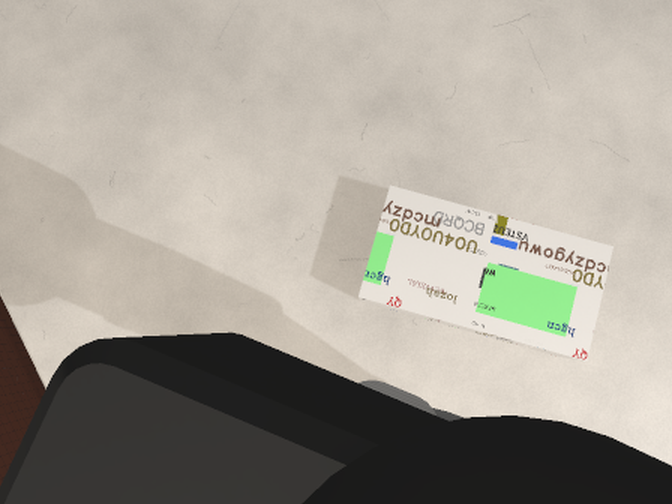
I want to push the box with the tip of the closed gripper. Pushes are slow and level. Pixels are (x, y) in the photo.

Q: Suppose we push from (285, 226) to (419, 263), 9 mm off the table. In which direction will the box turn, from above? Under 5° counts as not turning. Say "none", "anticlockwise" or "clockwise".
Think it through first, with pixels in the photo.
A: In the photo, it goes mostly right.
The center of mass is at (479, 275).
The push's line passes through the center of mass.
Pushing right, through the center of mass, slides it with almost no turn.
Answer: none
